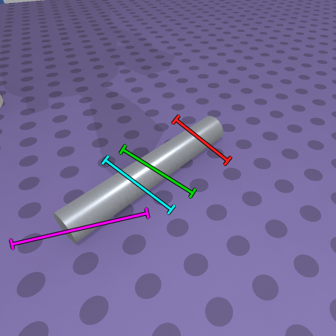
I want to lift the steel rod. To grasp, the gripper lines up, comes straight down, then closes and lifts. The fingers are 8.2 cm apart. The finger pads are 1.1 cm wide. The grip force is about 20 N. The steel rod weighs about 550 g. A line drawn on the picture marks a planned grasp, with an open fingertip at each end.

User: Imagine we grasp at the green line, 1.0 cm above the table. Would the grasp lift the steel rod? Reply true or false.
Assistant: true
